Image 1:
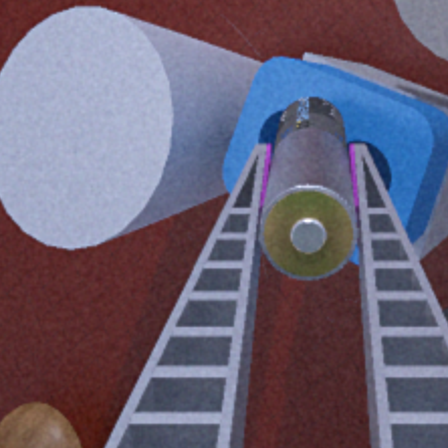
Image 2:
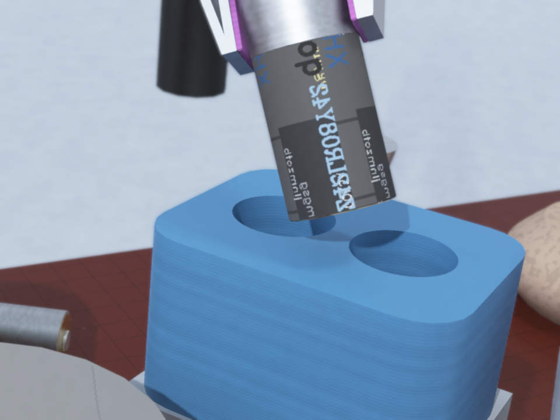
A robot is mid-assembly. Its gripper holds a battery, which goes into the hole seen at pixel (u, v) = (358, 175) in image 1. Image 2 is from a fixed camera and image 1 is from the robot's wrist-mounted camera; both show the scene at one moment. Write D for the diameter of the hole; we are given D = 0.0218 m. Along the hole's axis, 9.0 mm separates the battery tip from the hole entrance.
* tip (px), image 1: (311, 128)
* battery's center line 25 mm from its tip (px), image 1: (310, 156)
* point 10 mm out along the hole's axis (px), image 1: (347, 178)
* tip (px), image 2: (343, 209)
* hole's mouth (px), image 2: (284, 215)
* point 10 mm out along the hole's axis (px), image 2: (289, 170)
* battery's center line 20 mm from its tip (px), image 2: (319, 107)
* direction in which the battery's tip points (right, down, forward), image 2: [0.23, 0.97, 0.04]
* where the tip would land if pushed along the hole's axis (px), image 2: (337, 252)
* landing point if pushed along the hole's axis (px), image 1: (322, 127)
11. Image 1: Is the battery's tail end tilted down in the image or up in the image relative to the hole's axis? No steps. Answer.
down
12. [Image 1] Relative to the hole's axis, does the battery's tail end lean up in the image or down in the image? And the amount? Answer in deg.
20° down
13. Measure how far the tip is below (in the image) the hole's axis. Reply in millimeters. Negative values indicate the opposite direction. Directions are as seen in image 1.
-16.6
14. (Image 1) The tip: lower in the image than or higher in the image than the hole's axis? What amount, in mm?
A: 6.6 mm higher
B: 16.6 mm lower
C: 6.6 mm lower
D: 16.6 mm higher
D
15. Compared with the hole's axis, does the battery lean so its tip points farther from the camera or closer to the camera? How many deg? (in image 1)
19° farther
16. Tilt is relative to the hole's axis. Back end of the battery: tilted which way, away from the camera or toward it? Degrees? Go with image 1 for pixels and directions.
Toward the camera, 19°
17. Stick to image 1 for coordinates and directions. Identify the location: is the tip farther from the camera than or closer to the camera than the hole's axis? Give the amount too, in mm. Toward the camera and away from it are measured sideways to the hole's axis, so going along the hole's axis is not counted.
9.8 mm farther
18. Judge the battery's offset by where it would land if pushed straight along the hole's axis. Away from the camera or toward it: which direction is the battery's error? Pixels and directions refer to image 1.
Away from the camera.
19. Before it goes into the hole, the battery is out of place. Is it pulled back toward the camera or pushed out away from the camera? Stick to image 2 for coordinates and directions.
Pulled back
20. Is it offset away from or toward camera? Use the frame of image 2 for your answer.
Toward
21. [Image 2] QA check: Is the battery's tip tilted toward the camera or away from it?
The tip is tilted 19° toward the camera.
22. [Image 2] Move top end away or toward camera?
toward
